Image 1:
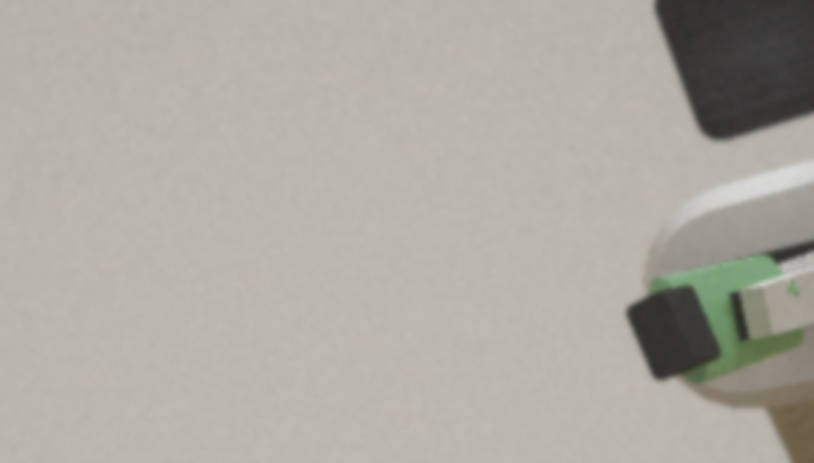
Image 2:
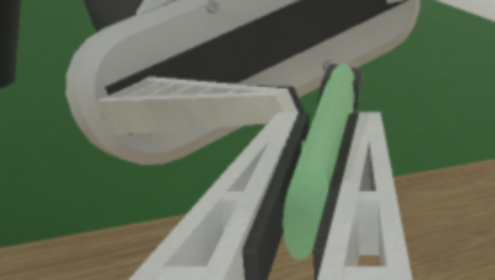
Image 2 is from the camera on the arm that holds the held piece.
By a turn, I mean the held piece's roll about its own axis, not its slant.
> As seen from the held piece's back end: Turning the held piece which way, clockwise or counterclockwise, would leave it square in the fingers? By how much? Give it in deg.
counterclockwise, 11°

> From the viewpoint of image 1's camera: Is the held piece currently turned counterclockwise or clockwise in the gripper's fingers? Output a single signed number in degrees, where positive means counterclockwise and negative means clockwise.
11
